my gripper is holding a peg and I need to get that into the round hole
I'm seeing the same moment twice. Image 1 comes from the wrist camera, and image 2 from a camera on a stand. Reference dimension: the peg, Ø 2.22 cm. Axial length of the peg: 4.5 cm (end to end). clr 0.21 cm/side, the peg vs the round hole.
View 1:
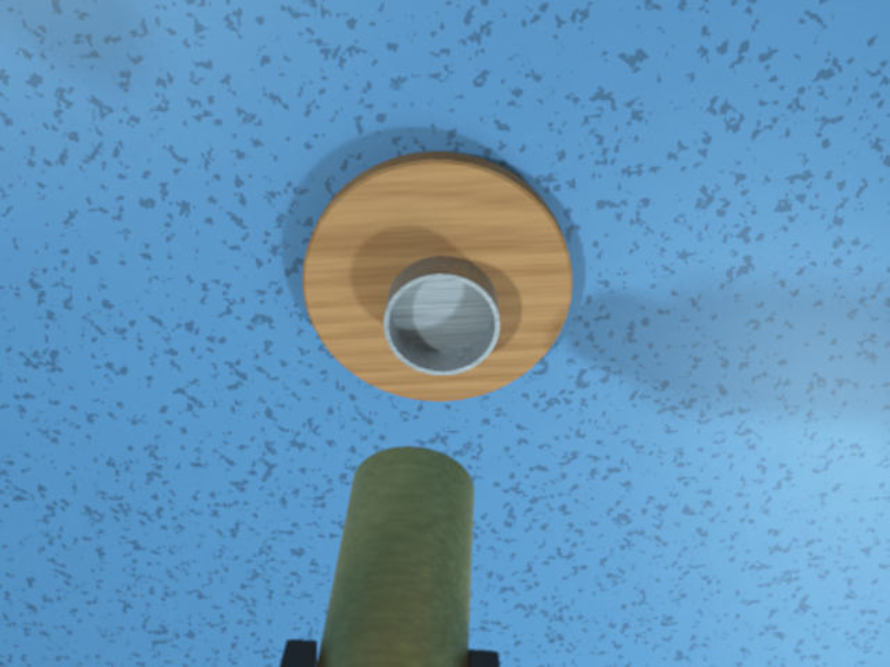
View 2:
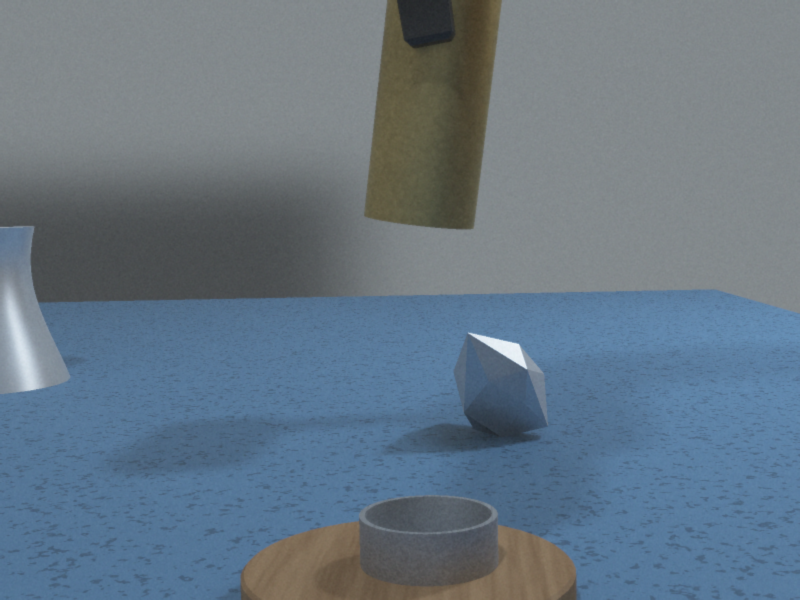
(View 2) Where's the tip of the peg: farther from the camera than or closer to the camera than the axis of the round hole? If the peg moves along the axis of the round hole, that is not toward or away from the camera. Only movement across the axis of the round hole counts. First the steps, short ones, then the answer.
View 2: tip at (418, 221), round hole at (428, 513)
View 1: tip at (413, 489), round hole at (441, 326)
Let g be the gap along the axis, d the offset away from view 2's camera, and s the offset to the right in view 2
s ≈ -0.7 mm
In view 2 it looks 57.3 mm out along the axis: 0.96 g + 0.28 d = 57.3
In view 1 it looks -4.1 mm across the axis (right is positive): 0.99 d + 0.14 s = -4.1
Solving: g = 60.9 mm, d = -4.0 mm
Final answer: closer
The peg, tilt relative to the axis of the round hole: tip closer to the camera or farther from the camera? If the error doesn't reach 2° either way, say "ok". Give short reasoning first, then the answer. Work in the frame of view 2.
Tip at (418, 221)
30 mm back along its center line: (436, 69)
If it were straight, that would be at (415, 69)
The difference has a component of 1.1 px closer to the camera
At about 0.64 px/mm, that's 1.1 / 0.64 = 1.7 mm
Its rear end leans asin(1.7 / 30) = 3° that way, so its tip points farther from the camera
Final answer: farther
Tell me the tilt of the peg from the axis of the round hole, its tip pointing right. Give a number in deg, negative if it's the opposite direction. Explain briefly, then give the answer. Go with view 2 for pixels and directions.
Tip at (418, 221)
30 mm back along its center line: (436, 69)
If it were straight, that would be at (415, 69)
The difference has a component of 20.6 px right
At about 5.08 px/mm, that's 20.6 / 5.08 = 4.1 mm
Its rear end leans asin(4.1 / 30) = 8° that way, so its tip points left
Final answer: -8
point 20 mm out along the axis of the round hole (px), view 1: (440, 369)
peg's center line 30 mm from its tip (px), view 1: (395, 640)
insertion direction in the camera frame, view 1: [0.01, -0.50, 0.87]
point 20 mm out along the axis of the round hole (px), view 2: (426, 418)
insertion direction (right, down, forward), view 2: [0.02, 1.00, 0.09]
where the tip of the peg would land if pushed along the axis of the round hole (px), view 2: (424, 519)
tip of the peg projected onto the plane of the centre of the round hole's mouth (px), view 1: (425, 325)
